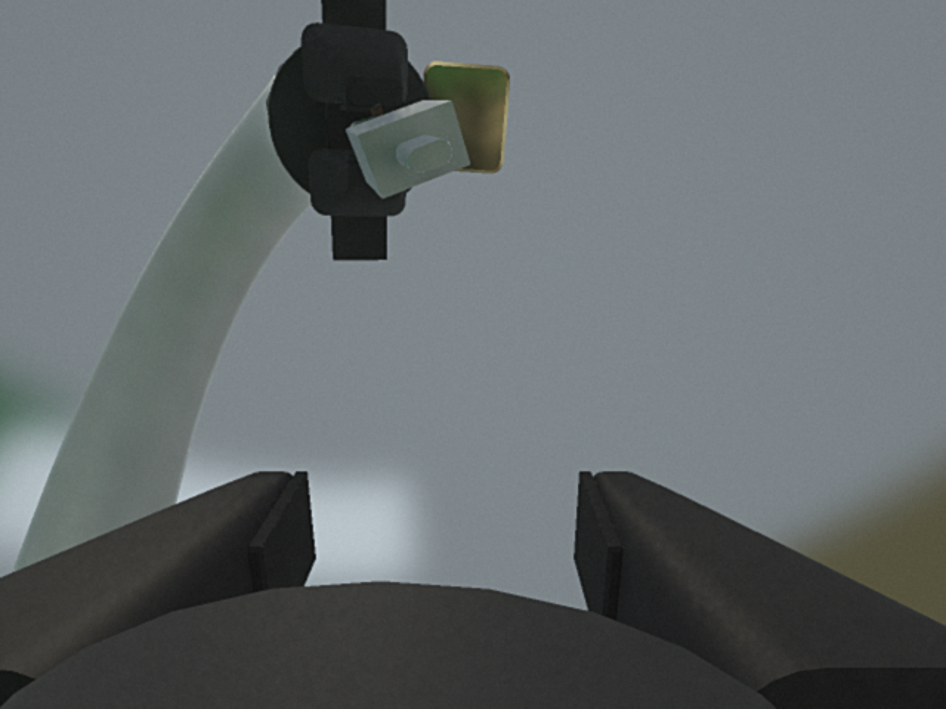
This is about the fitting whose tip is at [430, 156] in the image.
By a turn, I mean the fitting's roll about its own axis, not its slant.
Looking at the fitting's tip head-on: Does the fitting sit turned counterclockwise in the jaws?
Yes

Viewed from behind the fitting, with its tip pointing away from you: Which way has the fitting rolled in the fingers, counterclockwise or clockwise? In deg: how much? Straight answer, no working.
Clockwise, 22°

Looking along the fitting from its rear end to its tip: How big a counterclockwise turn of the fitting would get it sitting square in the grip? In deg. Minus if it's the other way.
22

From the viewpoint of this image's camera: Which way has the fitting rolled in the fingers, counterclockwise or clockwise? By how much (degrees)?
Counterclockwise, 22°
